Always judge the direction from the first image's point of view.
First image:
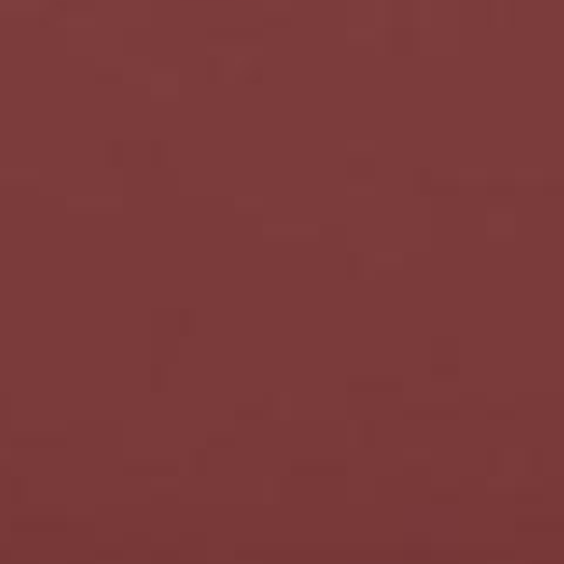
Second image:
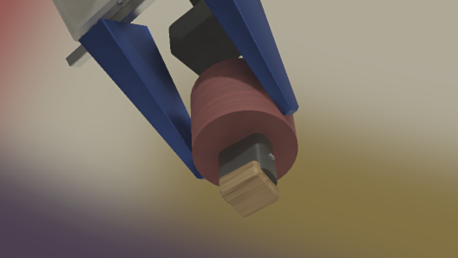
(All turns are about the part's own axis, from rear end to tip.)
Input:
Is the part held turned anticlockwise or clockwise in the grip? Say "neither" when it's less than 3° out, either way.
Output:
anticlockwise

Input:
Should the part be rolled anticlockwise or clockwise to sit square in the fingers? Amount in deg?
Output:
11° clockwise
